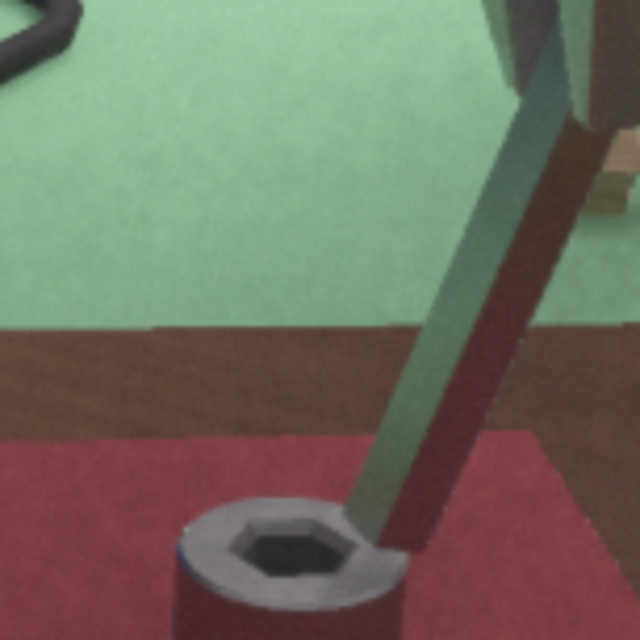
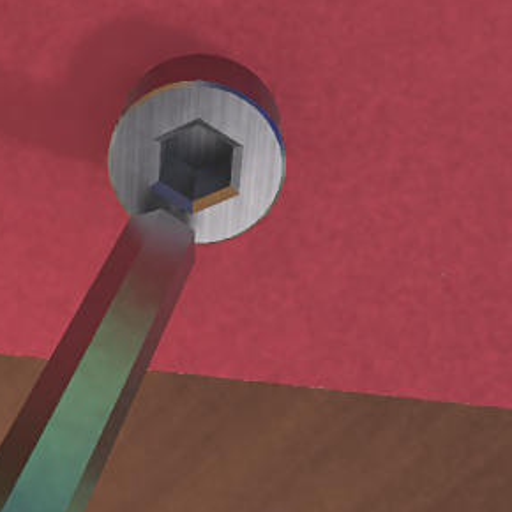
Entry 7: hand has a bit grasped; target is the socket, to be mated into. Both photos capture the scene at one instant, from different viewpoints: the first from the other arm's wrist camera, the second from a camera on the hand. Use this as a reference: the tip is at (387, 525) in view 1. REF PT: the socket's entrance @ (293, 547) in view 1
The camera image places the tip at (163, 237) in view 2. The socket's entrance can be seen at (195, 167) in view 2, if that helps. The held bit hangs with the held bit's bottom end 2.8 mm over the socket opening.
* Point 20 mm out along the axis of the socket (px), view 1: (312, 294)
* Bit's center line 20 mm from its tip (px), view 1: (485, 306)
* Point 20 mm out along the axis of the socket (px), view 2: (184, 267)
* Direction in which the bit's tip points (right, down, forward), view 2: [0.37, -0.54, 0.76]
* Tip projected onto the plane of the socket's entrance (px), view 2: (165, 224)
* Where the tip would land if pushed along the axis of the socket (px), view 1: (384, 560)
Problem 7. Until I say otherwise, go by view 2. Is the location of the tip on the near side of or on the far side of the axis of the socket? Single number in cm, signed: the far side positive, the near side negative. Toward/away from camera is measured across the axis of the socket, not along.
+0.6
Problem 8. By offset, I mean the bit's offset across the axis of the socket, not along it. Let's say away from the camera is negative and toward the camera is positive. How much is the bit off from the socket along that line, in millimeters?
-6 mm
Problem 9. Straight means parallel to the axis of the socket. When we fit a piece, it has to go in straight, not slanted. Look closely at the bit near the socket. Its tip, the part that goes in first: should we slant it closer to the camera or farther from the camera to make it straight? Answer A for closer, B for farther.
B
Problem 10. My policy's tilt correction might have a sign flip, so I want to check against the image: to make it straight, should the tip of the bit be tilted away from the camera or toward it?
The tip should be tilted away from the camera.
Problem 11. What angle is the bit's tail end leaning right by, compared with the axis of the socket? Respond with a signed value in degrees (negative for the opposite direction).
-12
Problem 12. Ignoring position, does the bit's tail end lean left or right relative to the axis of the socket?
Left
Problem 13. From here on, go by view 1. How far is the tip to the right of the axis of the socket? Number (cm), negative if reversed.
+0.7
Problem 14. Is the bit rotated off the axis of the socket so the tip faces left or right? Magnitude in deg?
15 degrees left
